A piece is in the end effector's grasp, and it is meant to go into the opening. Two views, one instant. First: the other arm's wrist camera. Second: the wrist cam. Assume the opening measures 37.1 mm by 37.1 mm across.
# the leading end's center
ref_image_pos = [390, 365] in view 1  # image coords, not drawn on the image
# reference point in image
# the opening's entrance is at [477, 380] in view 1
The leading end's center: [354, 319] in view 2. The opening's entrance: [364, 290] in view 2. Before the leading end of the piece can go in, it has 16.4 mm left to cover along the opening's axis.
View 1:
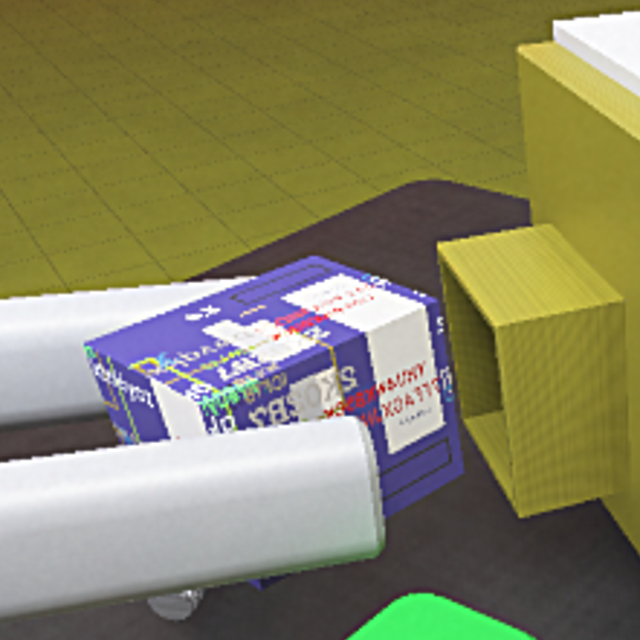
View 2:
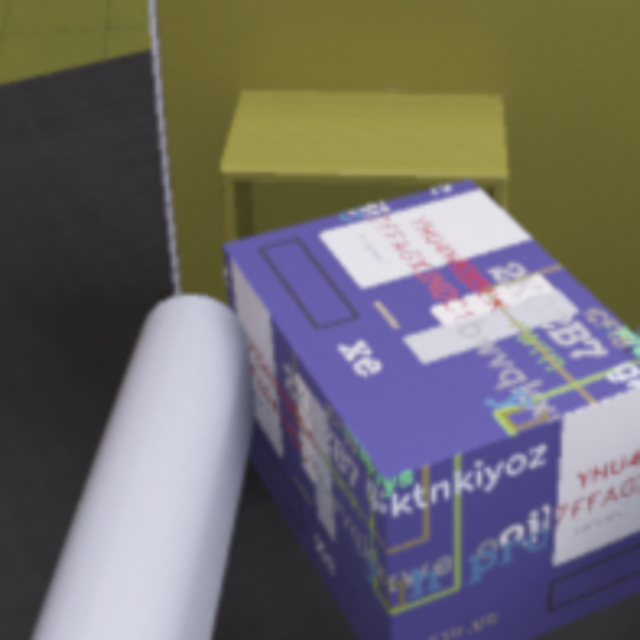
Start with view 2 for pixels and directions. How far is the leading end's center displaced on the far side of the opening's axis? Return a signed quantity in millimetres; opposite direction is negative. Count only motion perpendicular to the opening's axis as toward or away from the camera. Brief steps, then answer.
View 2: leading end at [354, 319], opening at [364, 290]
View 1: leading end at [390, 365], opening at [477, 380]
Let g be the gap along the axis, d the offset away from view 2's camera, and s the offset to the right in view 2
s ≈ -1.0 mm
In view 2 it looks 4.1 mm out along the axis: 0.59 g + 0.81 d = 4.1
In view 1 it looks 15.5 mm out along the axis: 0.98 g + 0.11 d - 0.16 s = 15.5
Solving: g = 16.4 mm, d = -6.9 mm
Final answer: -6.9
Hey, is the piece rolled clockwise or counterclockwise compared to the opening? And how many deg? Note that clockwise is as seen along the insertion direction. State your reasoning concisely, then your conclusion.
Across its leading end, its midline runs from [234, 354] to [468, 285]
Matched to the opening, that would run from [234, 352] to [468, 288]
So it's rolled about 1° counterclockwise
Final answer: Counterclockwise, 1°
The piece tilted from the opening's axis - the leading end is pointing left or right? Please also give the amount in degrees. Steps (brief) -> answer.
Leading end at [354, 319]
30 mm back along its center line: [459, 452]
If it were straight, that would be at [340, 472]
The difference has a component of 117.2 px right
At about 8.49 px/mm, that's 117.2 / 8.49 = 13.8 mm
Its back end leans asin(13.8 / 30) = 27° that way, so its leading end points left
Final answer: Left, 27°
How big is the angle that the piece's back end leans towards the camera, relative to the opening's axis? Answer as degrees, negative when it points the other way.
4
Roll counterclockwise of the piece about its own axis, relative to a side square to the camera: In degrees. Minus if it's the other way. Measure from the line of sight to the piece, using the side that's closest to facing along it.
-27
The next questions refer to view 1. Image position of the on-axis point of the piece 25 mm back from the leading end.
[282, 416]
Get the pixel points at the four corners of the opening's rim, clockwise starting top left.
[439, 255], [494, 331], [515, 506], [463, 419]
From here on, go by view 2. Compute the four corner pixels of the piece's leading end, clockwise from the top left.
[222, 244], [468, 179], [467, 381], [245, 451]
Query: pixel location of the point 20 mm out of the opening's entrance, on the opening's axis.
[356, 375]
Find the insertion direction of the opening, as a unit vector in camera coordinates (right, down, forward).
[0.00, -0.42, 0.91]
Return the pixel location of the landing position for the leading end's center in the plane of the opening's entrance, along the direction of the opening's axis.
[361, 252]
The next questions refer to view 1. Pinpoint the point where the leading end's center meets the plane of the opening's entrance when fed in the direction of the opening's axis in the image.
[472, 348]
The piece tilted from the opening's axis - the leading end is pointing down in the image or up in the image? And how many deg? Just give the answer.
Up, 11°
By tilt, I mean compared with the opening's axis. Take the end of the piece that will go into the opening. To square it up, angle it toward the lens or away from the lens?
Toward the lens
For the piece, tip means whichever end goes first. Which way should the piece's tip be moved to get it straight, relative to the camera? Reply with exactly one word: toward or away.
toward
